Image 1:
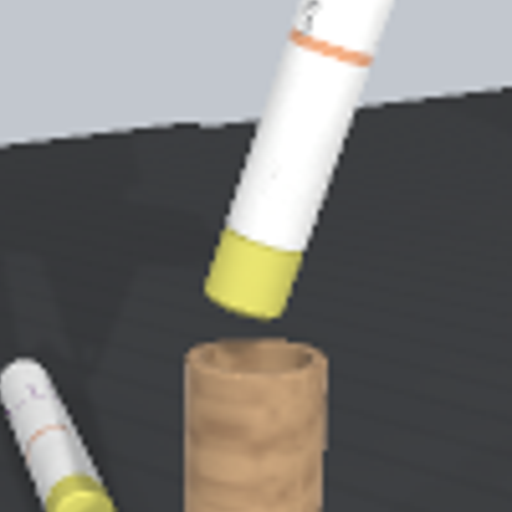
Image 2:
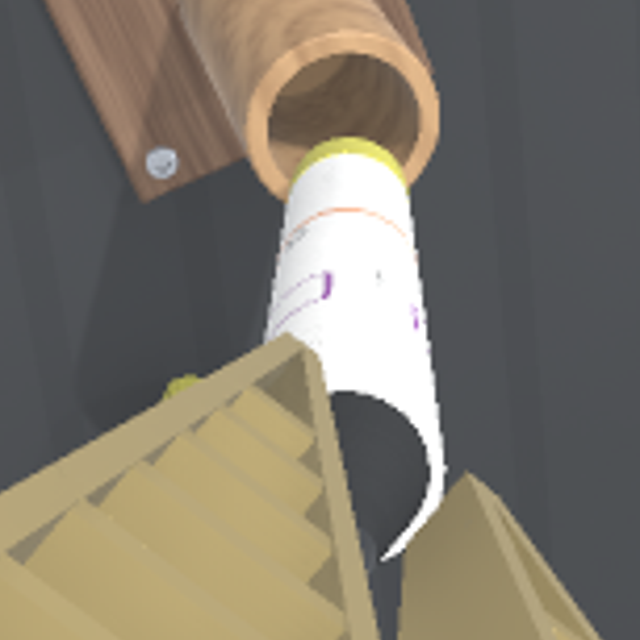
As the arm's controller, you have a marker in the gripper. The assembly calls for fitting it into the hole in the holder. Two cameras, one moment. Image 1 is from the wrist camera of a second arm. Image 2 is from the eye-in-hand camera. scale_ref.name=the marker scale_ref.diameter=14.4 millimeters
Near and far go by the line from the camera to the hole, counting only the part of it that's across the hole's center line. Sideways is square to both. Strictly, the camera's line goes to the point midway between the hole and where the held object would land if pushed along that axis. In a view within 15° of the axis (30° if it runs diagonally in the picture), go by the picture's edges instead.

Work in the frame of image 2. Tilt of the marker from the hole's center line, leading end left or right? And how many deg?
Right, 5°

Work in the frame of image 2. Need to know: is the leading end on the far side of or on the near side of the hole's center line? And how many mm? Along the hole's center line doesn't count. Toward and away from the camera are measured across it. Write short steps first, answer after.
Image 2: leading end at (348, 193), hole at (344, 127)
Image 1: leading end at (241, 305), hole at (256, 356)
Let g be the gap along the axis, d the offset away from image 2's camera, and s the offset to the right in image 2
s ≈ -3.8 mm
In image 2 it looks 7.3 mm out along the axis: 0.41 g + 0.91 d + 0.02 s = 7.3
In image 1 it looks 9.0 mm out along the axis: 0.96 g + 0.09 d - 0.25 s = 9.0
Solving: g = 8.0 mm, d = 4.5 mm
Final answer: Far side, 4.5 mm

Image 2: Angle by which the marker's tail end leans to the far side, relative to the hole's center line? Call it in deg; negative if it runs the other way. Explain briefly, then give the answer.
Leading end at (348, 193)
50 mm back along its center line: (347, 287)
If it were straight, that would be at (455, 380)
The difference has a component of 123.5 px to the near side
At about 8.67 px/mm, that's 123.5 / 8.67 = 14.2 mm
Its tail end leans asin(14.2 / 50) = 16° that way, so its leading end points to the far side
Final answer: -16
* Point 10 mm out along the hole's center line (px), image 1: (258, 300)
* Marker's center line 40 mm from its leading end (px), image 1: (318, 83)
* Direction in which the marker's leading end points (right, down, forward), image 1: [-0.30, 0.88, 0.37]
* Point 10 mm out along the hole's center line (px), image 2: (362, 155)
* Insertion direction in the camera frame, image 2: [-0.21, -0.39, 0.90]
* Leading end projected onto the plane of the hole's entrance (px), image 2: (334, 170)
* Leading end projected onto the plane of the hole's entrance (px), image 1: (240, 348)

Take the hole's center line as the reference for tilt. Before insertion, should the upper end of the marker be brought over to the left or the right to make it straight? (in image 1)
left

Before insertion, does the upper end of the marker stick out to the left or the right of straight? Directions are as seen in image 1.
right
